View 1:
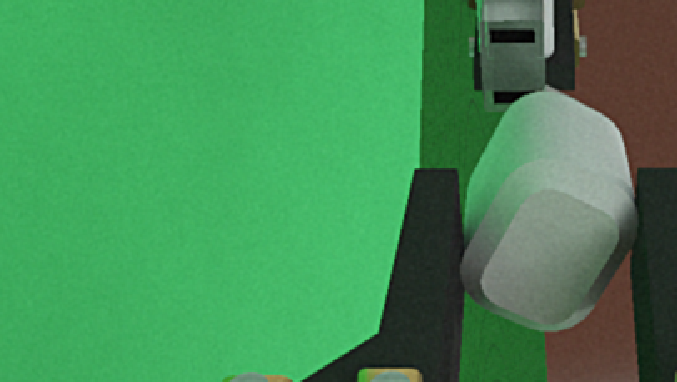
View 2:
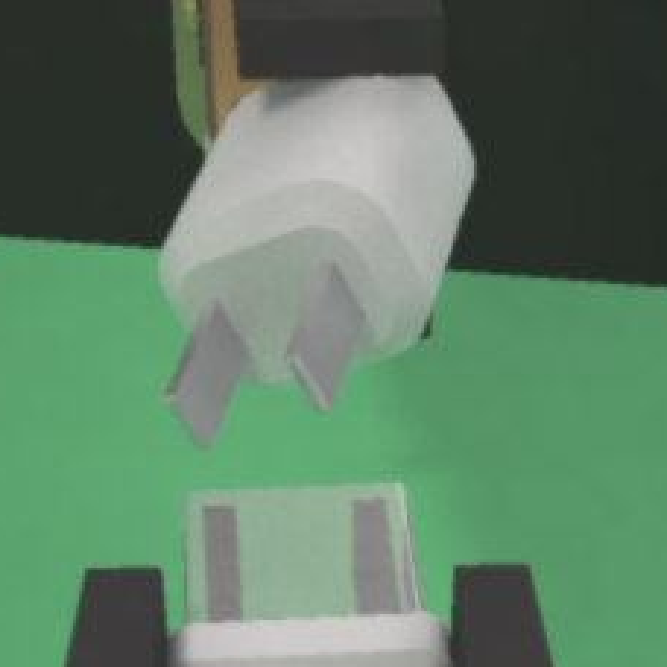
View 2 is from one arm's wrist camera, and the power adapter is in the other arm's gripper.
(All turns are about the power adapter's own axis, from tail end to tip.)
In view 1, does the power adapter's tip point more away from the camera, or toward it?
Away
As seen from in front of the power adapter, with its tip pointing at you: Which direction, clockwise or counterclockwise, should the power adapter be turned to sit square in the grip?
Clockwise
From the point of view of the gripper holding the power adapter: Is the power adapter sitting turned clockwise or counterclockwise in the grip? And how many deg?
28 degrees clockwise
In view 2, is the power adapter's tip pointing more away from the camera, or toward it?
Toward
